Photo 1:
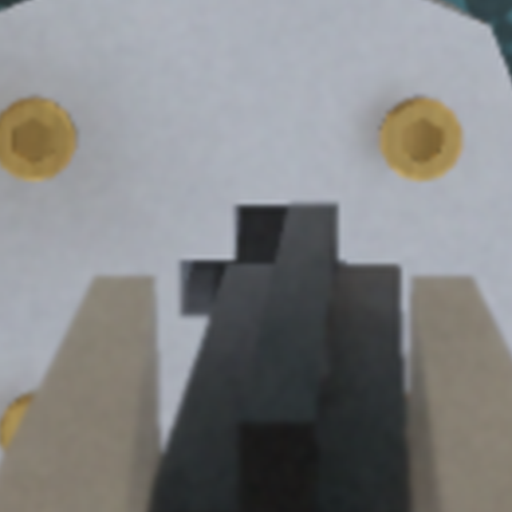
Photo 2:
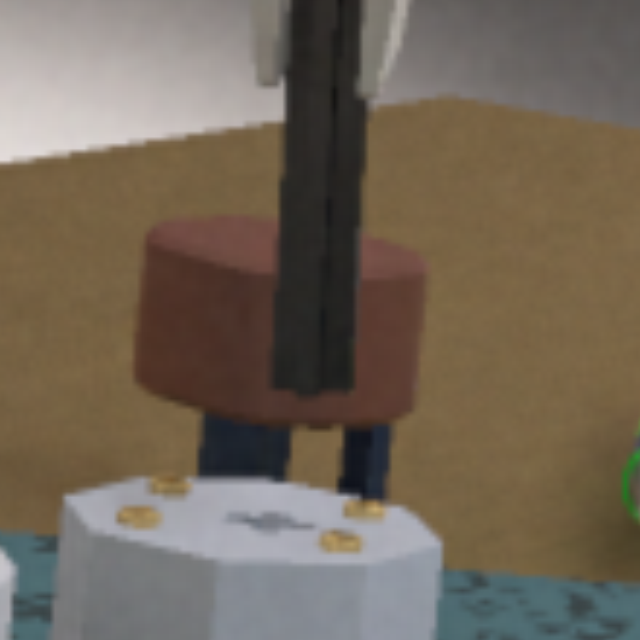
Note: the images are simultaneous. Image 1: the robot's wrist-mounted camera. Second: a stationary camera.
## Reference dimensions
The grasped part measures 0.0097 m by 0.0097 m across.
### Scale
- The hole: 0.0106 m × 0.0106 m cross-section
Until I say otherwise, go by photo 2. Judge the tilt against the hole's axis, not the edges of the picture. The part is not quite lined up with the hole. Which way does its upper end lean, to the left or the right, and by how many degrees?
To the left, 3°
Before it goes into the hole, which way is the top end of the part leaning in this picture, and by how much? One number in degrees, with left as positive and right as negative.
3°
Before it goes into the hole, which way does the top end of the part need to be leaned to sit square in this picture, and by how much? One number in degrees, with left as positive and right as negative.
-3°
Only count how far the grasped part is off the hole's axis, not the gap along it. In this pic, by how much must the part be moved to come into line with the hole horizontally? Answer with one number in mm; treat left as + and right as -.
+3 mm
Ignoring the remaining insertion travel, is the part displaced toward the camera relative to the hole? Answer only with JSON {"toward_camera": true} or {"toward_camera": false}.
{"toward_camera": false}
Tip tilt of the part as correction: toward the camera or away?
As correction, the tip should be tilted 2° toward the camera.
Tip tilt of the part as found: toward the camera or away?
As found, the tip is tilted 2° away from the camera.
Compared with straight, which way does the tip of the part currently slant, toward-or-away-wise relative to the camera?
Away from the camera
